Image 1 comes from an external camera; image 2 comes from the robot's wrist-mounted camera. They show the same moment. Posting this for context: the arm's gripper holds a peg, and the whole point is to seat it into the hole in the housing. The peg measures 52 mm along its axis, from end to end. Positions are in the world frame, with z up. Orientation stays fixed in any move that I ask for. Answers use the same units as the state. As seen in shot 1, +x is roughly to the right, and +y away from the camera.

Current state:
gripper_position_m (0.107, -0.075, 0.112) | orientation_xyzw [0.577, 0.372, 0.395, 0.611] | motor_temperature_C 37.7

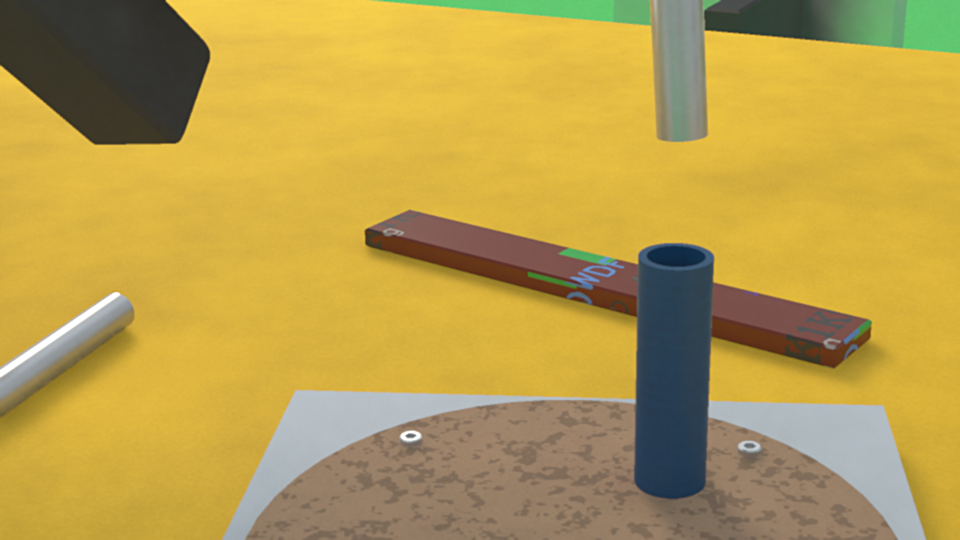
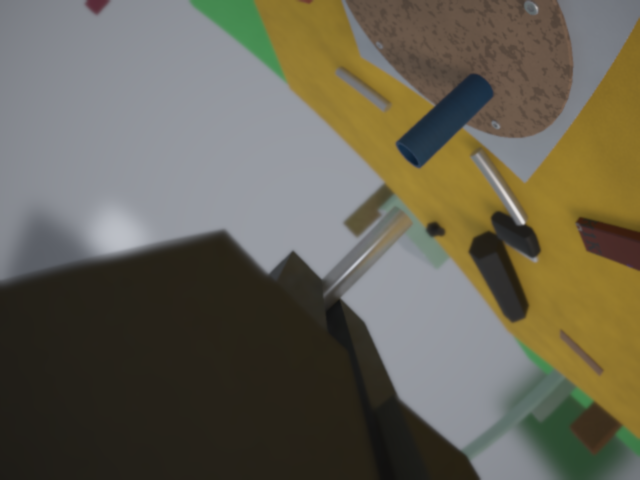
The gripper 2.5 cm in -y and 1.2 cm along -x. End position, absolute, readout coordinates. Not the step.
(0.095, -0.100, 0.112)

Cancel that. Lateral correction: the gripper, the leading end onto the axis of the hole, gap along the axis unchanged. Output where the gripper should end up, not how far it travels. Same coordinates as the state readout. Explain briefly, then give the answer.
Now at (0.107, -0.075, 0.112)
Move by (-0.001, -0.014, 0.000)
x: 0.107 - 0.001 = 0.106
y: -0.075 - 0.014 = -0.089
z: 0.112 + 0.000 = 0.112
Final answer: (0.106, -0.089, 0.112)
